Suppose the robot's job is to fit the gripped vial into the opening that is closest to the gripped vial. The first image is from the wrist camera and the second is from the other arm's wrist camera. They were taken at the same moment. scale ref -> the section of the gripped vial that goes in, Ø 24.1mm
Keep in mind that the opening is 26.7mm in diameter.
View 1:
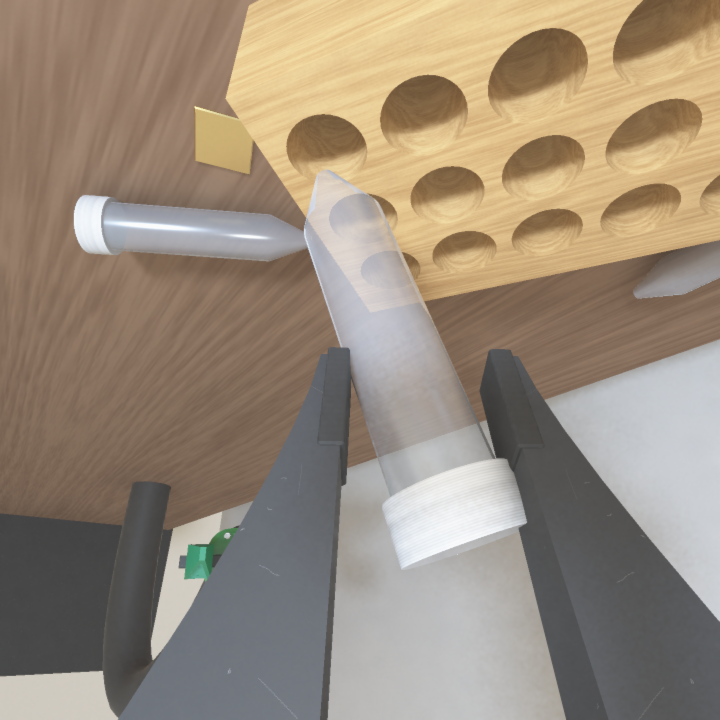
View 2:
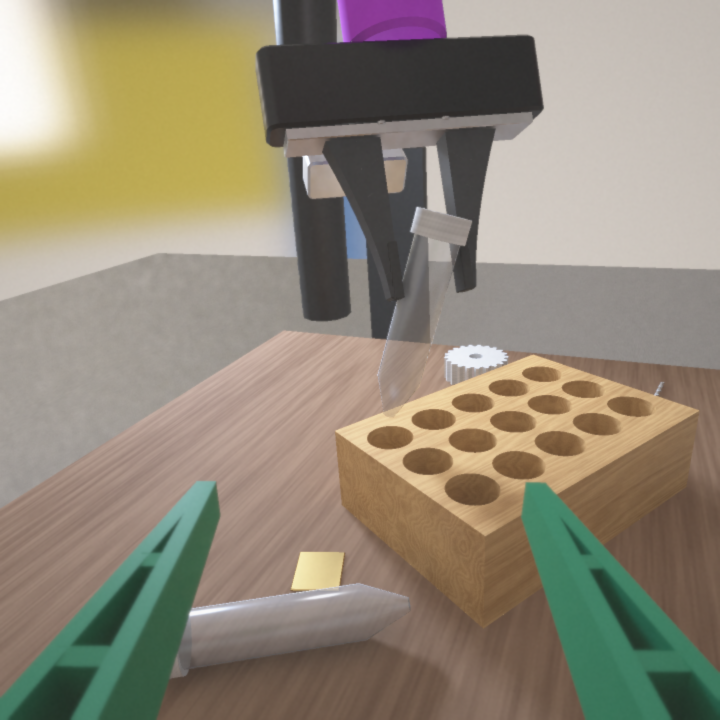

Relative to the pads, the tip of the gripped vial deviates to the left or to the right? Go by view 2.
Left

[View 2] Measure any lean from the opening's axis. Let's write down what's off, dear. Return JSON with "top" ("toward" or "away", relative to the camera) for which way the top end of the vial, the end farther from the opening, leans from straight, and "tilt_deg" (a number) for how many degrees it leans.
{"top": "away", "tilt_deg": 5}

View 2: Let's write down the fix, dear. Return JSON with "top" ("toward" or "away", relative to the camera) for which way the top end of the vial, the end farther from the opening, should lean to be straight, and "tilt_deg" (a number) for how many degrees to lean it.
{"top": "toward", "tilt_deg": 5}

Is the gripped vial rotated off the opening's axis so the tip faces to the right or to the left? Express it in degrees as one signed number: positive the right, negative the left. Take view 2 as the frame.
-17

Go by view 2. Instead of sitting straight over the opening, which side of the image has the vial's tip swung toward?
Left

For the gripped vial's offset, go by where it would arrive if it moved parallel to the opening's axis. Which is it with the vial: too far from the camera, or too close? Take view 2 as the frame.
Too far from the camera, 1.1 mm.
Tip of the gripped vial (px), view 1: (325, 177)
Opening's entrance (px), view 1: (326, 152)
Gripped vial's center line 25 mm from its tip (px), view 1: (347, 234)
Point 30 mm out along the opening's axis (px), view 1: (321, 219)
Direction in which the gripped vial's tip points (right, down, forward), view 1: [-0.29, -0.84, 0.46]
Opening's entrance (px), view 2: (390, 437)
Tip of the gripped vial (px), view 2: (388, 415)
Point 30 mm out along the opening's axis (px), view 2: (387, 389)
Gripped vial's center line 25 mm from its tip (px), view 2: (400, 374)
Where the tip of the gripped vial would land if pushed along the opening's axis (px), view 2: (389, 436)
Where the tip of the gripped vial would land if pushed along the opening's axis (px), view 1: (327, 149)

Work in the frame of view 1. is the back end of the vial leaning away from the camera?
no
